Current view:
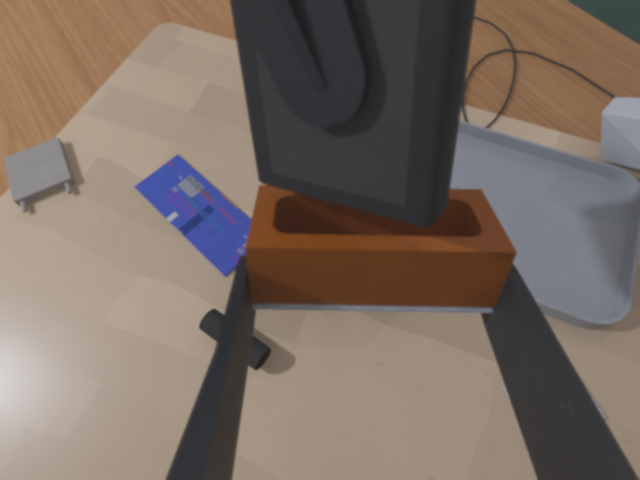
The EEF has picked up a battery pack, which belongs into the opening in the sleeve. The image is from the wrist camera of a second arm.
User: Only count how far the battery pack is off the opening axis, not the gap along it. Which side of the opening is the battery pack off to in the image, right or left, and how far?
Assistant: Left, 8.5 mm
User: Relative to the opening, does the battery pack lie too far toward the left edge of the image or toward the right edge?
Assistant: It lies too far toward the left edge.
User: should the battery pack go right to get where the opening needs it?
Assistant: yes
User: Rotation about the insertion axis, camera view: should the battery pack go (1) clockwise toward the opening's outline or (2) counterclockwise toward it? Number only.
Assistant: 2
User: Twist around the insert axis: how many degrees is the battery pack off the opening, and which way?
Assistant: 32°, clockwise
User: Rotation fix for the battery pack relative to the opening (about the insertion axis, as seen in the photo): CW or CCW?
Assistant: CCW
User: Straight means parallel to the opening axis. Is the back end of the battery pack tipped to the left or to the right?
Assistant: left
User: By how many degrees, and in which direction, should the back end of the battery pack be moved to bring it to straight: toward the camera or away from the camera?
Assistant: 2°, toward the camera
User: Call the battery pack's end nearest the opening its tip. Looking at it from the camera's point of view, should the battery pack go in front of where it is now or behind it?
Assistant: behind
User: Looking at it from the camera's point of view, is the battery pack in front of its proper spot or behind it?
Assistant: front
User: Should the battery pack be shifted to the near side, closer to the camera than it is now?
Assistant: No
